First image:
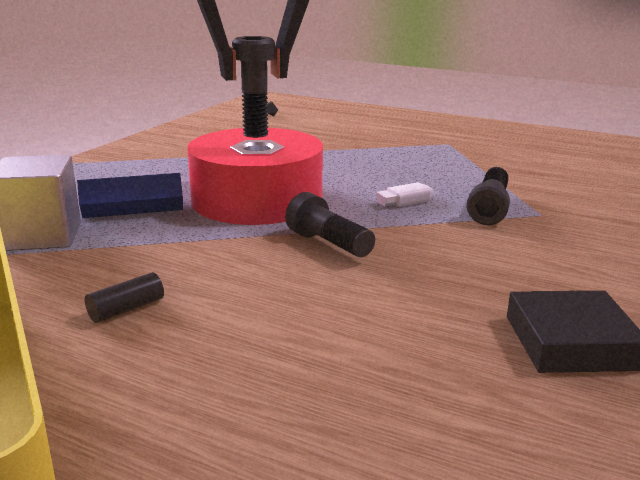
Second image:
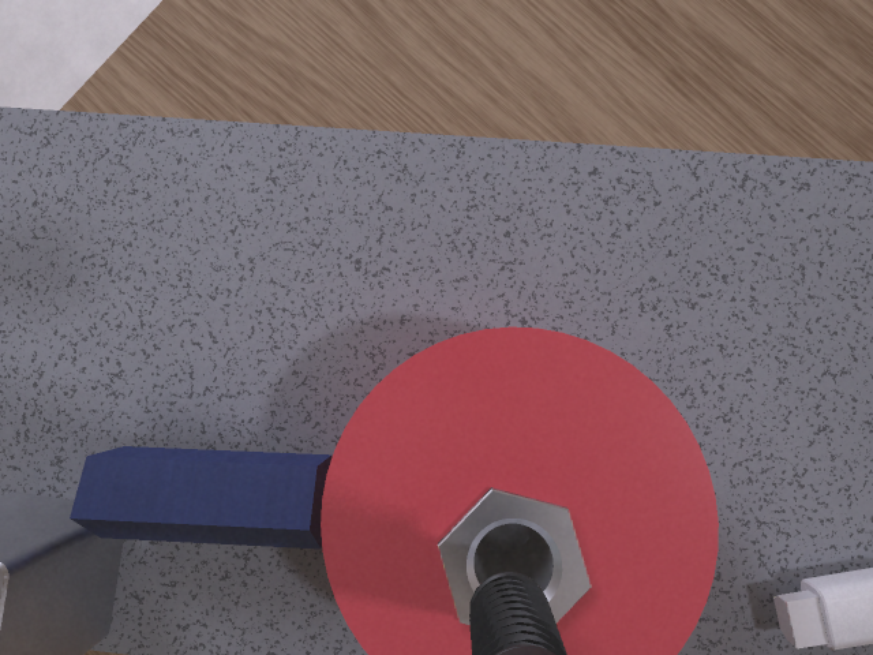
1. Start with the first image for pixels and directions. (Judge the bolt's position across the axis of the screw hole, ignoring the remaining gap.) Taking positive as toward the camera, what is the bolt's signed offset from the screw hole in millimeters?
+7 mm
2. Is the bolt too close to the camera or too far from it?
Too close
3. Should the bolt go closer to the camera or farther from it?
Farther
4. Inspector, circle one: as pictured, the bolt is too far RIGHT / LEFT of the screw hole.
Left
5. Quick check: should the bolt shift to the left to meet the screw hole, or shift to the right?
It should shift to the right.
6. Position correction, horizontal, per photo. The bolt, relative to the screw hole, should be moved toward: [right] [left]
Right
